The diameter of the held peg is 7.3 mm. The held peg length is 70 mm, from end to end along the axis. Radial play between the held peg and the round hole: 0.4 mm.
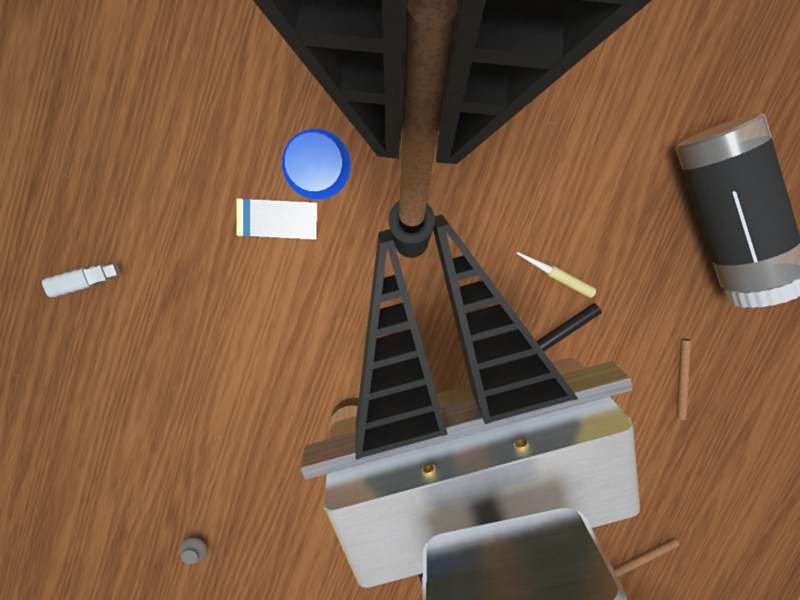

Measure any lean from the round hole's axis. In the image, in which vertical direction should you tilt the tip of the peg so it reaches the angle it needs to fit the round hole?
Up

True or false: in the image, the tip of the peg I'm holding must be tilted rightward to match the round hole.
True

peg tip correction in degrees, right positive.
2

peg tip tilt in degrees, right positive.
-2
